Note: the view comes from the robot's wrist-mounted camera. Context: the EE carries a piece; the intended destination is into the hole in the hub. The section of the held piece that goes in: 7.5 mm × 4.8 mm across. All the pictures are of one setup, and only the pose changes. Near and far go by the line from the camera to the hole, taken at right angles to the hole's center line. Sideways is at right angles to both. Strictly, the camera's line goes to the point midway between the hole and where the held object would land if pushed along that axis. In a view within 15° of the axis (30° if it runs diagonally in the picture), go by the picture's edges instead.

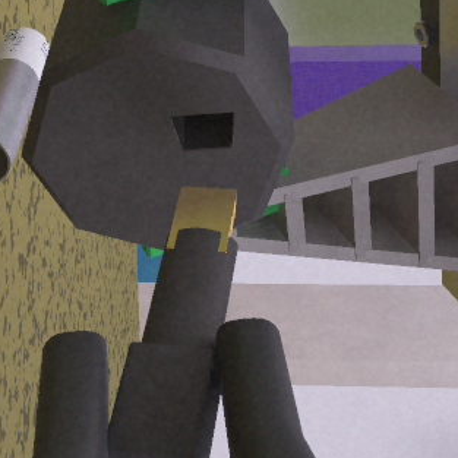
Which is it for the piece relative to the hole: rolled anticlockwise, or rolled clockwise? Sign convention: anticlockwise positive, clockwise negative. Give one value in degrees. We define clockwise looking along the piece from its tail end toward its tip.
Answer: 0

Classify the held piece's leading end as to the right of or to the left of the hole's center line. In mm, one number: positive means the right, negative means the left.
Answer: 1.4

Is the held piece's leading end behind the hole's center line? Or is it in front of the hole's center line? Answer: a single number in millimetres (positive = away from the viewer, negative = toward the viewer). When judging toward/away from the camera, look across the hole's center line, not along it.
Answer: 4.6
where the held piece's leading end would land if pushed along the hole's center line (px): (213, 159)

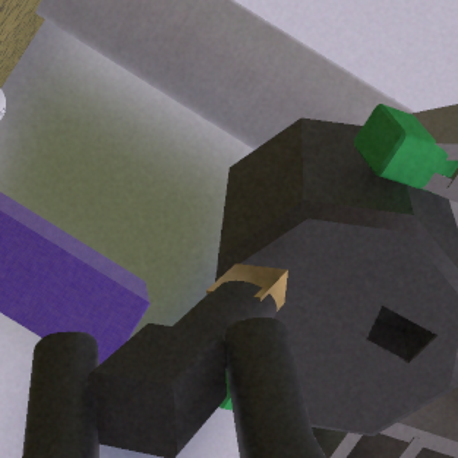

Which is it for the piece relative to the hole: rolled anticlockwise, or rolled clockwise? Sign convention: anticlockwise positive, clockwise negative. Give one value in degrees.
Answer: 34

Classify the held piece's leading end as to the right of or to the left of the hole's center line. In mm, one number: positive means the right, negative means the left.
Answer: -17.8

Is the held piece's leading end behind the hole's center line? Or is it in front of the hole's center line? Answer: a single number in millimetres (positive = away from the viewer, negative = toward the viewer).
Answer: -11.7
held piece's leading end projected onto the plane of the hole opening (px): (264, 266)

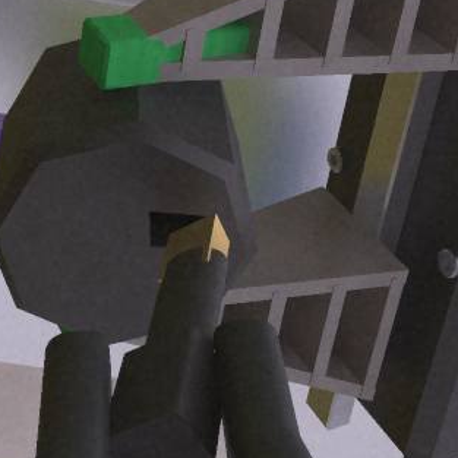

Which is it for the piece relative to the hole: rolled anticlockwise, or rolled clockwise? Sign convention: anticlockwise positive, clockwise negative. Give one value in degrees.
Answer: 41

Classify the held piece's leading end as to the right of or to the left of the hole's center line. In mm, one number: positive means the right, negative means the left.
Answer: 3.3

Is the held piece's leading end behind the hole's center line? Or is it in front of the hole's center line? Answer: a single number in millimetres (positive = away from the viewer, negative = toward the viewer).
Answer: -1.5
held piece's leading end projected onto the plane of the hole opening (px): (200, 220)

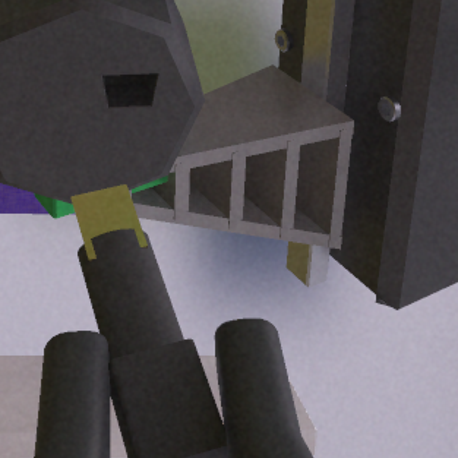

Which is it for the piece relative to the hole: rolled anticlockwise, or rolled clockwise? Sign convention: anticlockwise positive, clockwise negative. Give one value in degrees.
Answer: 4

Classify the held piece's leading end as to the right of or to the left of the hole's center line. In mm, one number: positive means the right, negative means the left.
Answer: -6.2
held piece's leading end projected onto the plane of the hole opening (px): (90, 94)

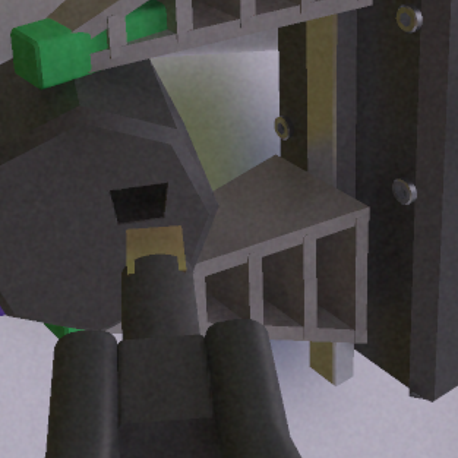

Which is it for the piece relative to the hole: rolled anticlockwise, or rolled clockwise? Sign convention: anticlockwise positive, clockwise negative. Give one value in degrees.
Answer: 0

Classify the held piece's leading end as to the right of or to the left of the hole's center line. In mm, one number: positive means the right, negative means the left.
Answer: 0.6

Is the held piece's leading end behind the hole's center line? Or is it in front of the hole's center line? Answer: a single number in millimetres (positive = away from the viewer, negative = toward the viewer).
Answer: -1.3
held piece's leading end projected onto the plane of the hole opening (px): (141, 195)

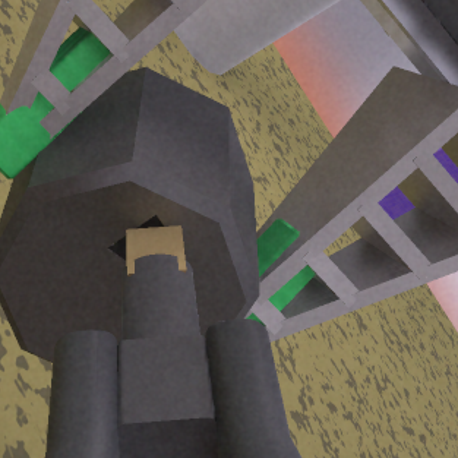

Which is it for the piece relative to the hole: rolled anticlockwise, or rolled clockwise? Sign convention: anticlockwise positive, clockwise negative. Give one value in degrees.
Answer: -37

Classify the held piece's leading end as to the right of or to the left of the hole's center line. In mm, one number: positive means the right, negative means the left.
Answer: 1.2

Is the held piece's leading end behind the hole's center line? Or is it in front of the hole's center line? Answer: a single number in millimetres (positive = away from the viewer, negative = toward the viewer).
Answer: -1.3
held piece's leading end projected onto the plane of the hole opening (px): (155, 239)

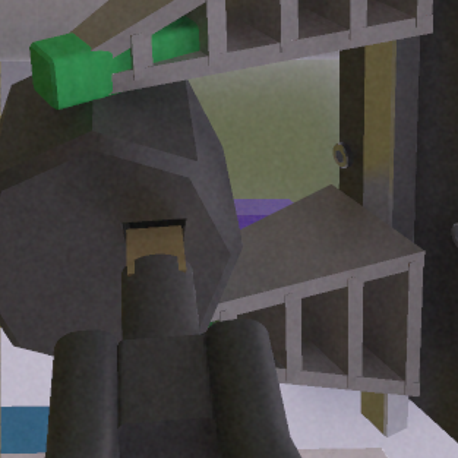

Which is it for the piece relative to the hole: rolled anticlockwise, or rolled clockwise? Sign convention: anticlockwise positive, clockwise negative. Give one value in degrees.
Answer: 0

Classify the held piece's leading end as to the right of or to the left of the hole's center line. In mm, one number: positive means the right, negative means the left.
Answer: 0.0

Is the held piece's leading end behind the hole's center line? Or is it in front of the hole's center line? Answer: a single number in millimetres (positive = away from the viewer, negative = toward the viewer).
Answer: 0.0
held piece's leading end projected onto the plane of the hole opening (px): (154, 239)

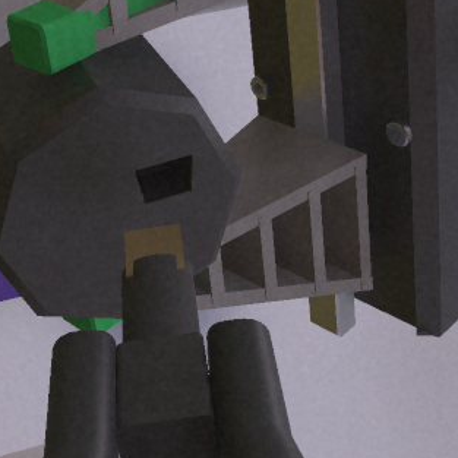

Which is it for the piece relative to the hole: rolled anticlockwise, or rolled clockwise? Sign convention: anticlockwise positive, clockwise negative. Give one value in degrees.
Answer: 1

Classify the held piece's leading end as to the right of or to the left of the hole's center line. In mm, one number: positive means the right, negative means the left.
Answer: -5.8

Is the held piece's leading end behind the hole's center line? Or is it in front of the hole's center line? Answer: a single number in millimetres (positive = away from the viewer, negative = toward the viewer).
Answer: 2.3
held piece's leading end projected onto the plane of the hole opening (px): (138, 214)
